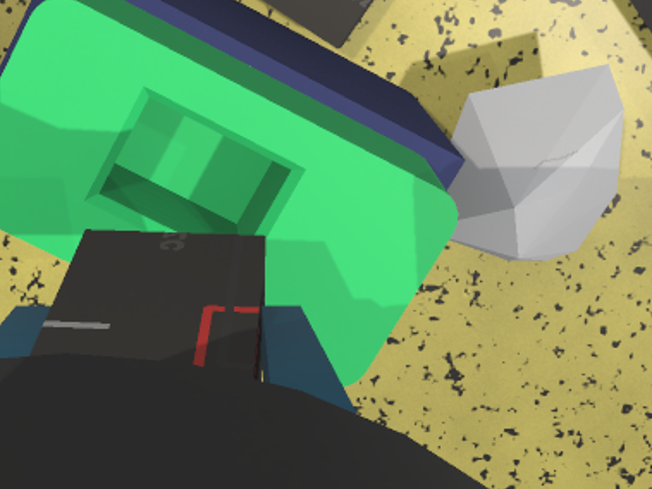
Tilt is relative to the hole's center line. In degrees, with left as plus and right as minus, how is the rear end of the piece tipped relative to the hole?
+4.2°

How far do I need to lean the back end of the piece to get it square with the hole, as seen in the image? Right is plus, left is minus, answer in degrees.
4.2°

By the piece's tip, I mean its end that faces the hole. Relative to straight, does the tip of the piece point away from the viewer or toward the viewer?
toward

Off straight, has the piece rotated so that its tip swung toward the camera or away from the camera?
Toward the camera

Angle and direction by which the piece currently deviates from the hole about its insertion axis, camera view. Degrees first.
27.8° counterclockwise

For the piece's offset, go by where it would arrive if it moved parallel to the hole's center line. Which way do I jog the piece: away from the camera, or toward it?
toward

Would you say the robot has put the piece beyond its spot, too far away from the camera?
Yes

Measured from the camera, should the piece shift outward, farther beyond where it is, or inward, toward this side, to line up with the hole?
Inward

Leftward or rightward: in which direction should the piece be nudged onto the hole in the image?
Rightward

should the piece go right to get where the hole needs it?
yes
